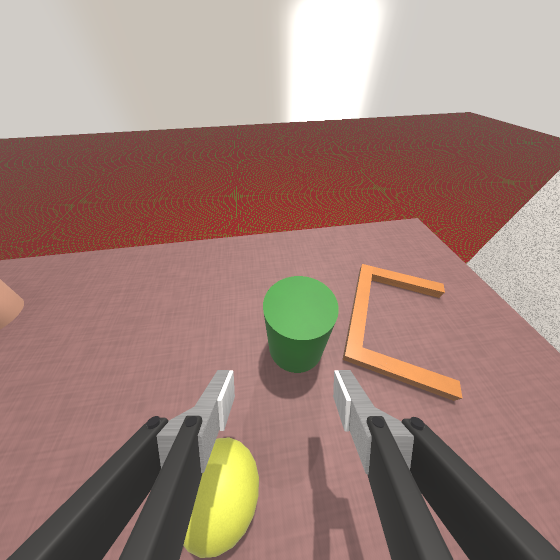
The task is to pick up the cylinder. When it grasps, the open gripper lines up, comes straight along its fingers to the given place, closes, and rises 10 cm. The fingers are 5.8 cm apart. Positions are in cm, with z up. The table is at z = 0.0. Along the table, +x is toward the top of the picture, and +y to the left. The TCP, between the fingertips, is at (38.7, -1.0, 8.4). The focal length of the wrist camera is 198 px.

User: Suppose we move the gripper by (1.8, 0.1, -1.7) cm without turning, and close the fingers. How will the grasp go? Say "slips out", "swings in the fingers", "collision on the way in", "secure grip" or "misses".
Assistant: misses

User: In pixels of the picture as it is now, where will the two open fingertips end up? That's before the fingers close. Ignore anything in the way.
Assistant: (241, 361) and (322, 361)

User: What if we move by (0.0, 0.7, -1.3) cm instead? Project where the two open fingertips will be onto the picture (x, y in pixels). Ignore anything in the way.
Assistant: (226, 388) and (318, 388)

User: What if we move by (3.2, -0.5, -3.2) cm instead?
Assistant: (253, 350) and (325, 350)

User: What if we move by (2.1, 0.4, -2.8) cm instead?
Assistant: (240, 362) and (316, 362)

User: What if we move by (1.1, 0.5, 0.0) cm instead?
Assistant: (229, 364) and (323, 364)

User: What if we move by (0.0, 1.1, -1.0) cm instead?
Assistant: (220, 387) and (313, 387)

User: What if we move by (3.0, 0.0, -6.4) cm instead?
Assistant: (252, 364) and (314, 364)

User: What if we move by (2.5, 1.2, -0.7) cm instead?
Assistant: (224, 347) and (308, 346)

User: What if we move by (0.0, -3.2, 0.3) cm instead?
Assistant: (288, 381) and (390, 381)
